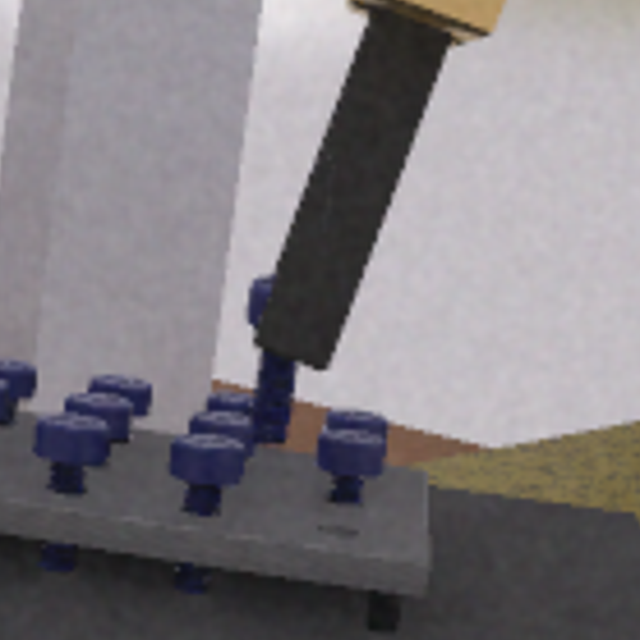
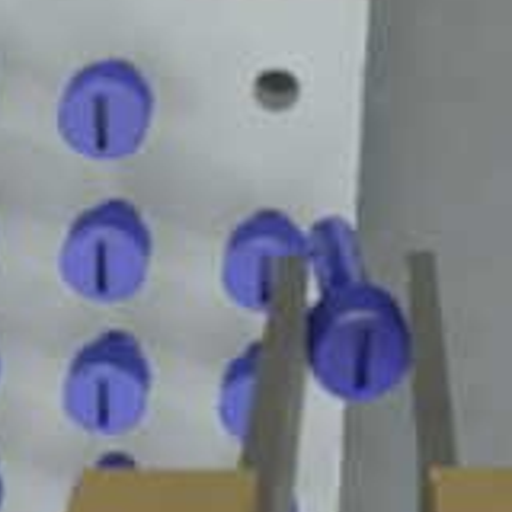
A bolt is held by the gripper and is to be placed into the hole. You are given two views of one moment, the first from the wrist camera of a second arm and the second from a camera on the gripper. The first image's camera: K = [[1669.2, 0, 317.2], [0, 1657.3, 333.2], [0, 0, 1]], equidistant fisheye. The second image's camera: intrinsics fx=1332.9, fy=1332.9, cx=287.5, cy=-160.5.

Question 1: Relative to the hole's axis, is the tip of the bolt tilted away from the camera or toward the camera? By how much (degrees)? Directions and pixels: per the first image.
9.8° away

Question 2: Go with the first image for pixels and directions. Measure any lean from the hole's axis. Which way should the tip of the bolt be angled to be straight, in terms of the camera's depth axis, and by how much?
Toward the camera, 9.8°

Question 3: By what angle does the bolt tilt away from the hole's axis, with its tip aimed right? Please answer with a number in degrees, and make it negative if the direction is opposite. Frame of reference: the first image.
-1.3

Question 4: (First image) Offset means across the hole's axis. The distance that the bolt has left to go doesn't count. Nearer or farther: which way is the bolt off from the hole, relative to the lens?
Nearer

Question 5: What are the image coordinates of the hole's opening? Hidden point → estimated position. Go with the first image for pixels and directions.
(337, 530)

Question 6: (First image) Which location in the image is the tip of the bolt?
(266, 439)

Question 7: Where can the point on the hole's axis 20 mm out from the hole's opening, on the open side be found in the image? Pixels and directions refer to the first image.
(356, 403)

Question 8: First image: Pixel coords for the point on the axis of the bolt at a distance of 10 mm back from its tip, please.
(276, 375)

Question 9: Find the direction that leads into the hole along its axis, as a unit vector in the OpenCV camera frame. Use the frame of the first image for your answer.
[-0.13, 0.98, 0.13]

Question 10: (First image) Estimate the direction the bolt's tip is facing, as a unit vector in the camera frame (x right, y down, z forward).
[-0.15, 0.94, 0.29]

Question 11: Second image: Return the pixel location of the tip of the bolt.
(329, 236)

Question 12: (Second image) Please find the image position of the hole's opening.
(276, 90)

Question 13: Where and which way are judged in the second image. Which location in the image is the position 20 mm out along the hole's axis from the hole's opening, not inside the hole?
(265, 171)

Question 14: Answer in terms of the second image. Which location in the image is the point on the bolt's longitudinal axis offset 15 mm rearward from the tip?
(349, 310)

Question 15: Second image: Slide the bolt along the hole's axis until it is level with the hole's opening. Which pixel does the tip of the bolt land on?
(332, 174)

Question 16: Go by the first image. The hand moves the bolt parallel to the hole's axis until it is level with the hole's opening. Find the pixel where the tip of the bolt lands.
(254, 531)

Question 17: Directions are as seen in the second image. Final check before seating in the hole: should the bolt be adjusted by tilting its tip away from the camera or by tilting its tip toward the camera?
It should be adjusted by tilting its tip 2.1° toward the camera.

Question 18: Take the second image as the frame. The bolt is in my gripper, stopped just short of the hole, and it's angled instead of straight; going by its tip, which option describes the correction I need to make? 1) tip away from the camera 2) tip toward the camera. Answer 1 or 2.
2
